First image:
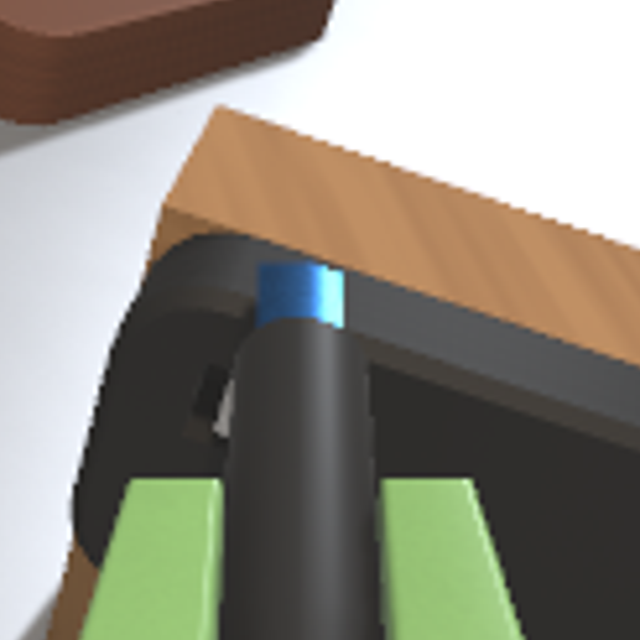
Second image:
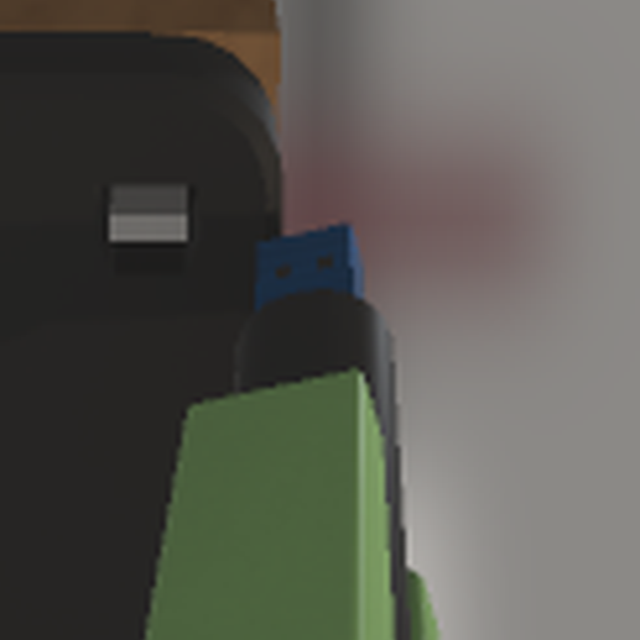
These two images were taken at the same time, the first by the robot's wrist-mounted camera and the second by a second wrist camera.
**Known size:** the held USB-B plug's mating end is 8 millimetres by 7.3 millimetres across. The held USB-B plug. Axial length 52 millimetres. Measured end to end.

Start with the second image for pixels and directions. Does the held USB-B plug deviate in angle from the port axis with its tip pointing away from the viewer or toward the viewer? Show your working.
Tip at (315, 267)
10 mm back along its center line: (315, 333)
If it were straight, that would be at (323, 315)
The difference has a component of 18.2 px away from the viewer
At about 11.53 px/mm, that's 18.2 / 11.53 = 1.6 mm
Its back end leans asin(1.6 / 10) = 9° that way, so its tip points toward the viewer
So: toward
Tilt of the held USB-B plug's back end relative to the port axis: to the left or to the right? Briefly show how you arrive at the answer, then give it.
Tip at (315, 267)
10 mm back along its center line: (315, 333)
If it were straight, that would be at (323, 315)
The difference has a component of 8.7 px to the left
At about 12.49 px/mm, that's 8.7 / 12.49 = 0.7 mm
Its back end leans asin(0.7 / 10) = 4° that way, so its tip points to the right
So: left
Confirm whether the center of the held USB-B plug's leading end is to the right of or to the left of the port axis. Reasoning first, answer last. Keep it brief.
Tip at (315, 267), port at (147, 231)
Gap along the axis ≈ 0.9 mm
Pushed straight in, it lands at (314, 263)
Its miss has a component of 164.7 px to the right
Scale that way ≈ 11.85 px/mm
Offset = 164.7 / 11.85 = 13.9 mm
So: right
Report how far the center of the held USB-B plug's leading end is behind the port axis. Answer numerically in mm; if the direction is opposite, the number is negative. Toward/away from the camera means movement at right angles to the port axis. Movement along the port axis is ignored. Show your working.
The second image: tip at (315, 267), port at (147, 231)
The first image: tip at (300, 299), port at (231, 412)
Let g be the gap along the axis, d the offset away from the second image's camera, and s the offset to the right in the second image
s ≈ 13.9 mm
In the second image it looks 1.9 mm out along the axis: 0.36 g + 0.92 d - 0.12 s = 1.9
In the first image it looks -11.6 mm out along the axis: 0.52 g - 0.07 d - 0.85 s = -11.6
Solving: g = 0.9 mm, d = 3.5 mm
So: 3.5
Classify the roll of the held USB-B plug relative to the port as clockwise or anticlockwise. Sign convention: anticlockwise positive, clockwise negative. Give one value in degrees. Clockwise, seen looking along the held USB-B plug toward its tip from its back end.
16
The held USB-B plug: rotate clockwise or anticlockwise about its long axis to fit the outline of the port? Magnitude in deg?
clockwise, 16°
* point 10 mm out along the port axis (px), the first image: (212, 466)
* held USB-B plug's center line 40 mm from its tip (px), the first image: (301, 599)
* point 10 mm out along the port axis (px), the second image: (145, 278)
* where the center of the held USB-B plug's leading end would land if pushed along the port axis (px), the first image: (301, 295)
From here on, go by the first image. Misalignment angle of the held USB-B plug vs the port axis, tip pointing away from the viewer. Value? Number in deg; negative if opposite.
-3
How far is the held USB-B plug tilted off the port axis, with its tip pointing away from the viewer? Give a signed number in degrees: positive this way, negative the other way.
-3
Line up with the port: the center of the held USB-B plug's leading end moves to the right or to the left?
left
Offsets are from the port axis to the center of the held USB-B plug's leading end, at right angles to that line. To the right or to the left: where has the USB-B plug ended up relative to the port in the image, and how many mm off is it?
To the right, 2.7 mm
